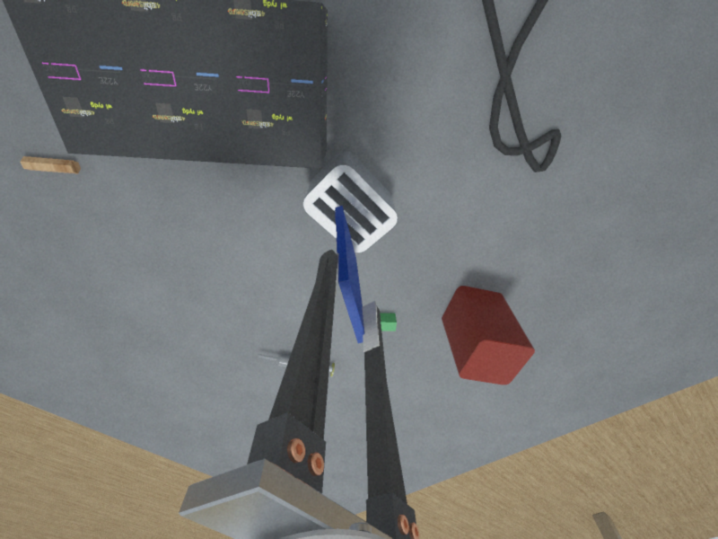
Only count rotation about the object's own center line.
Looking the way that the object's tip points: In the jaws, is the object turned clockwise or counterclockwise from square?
Clockwise

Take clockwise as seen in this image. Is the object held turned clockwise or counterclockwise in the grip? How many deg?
Clockwise, 20°

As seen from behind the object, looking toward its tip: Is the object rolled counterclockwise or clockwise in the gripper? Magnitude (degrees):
Clockwise, 20°

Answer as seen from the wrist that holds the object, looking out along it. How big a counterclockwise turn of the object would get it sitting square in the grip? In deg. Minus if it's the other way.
20
